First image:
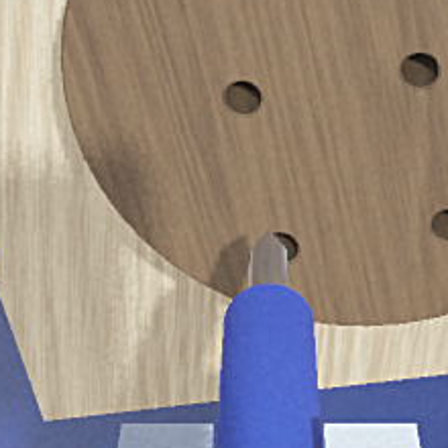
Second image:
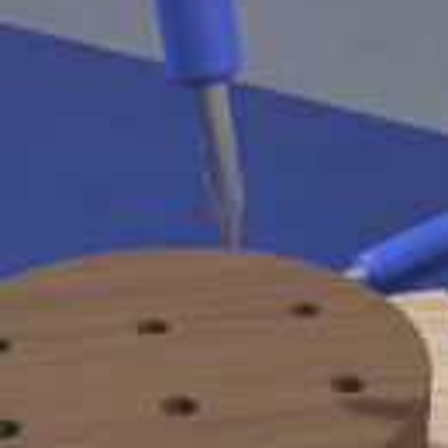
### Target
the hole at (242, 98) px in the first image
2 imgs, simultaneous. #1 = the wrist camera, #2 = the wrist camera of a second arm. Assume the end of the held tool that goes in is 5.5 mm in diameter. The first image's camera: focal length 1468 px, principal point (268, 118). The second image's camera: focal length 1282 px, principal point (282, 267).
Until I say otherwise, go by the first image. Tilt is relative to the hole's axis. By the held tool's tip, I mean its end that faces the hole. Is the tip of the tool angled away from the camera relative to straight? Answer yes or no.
yes
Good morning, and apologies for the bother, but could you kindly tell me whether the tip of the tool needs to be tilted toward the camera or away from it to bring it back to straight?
Toward
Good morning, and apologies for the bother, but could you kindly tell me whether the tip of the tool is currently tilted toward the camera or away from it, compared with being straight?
Away
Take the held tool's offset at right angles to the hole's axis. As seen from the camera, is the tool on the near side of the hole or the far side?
far
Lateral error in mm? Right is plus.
9 mm
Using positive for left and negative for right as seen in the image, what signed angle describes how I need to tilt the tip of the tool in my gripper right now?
-4°
